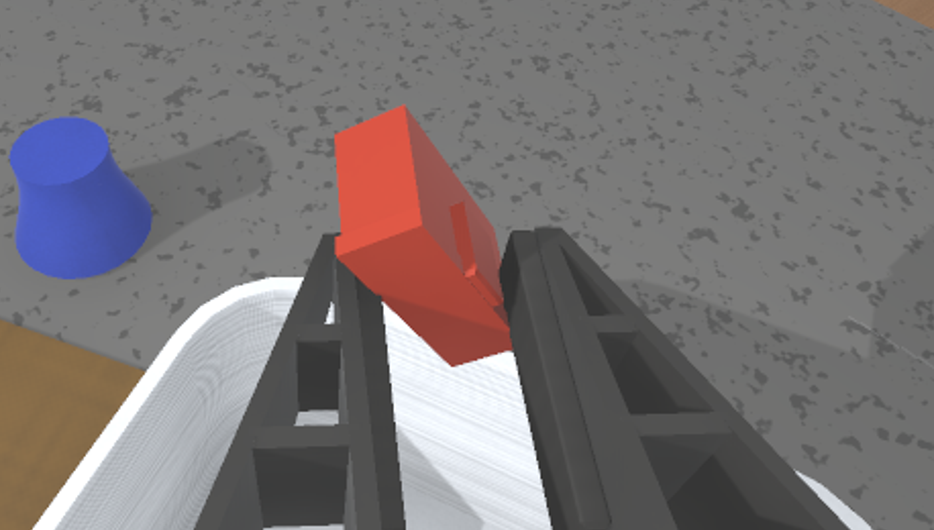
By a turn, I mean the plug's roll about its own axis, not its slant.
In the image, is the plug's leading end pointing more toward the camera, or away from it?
Away
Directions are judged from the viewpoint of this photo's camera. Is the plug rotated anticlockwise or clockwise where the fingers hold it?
Anticlockwise
